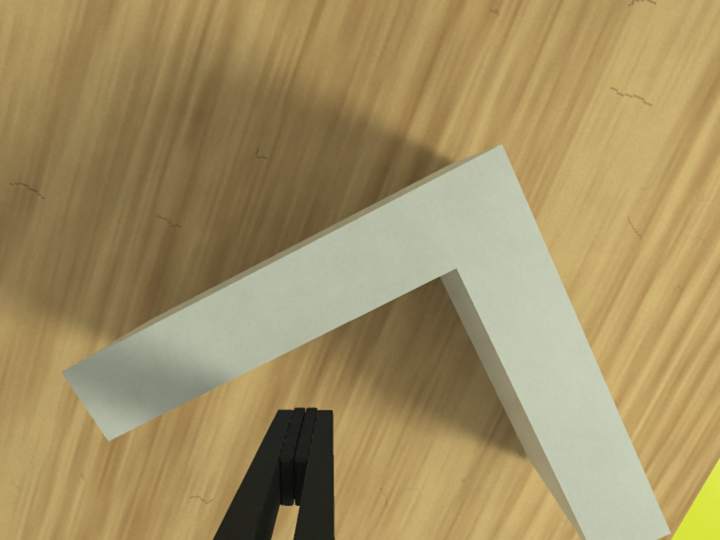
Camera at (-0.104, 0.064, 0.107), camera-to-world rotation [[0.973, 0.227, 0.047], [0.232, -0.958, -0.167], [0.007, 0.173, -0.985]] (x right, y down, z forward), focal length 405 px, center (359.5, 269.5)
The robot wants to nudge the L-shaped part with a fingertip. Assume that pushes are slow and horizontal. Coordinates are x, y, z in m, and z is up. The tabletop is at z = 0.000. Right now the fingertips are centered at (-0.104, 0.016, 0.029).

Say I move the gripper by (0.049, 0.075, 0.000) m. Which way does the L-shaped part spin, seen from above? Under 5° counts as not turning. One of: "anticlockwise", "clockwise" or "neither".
neither

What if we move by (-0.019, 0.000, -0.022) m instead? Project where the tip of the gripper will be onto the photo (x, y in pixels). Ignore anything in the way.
(244, 364)
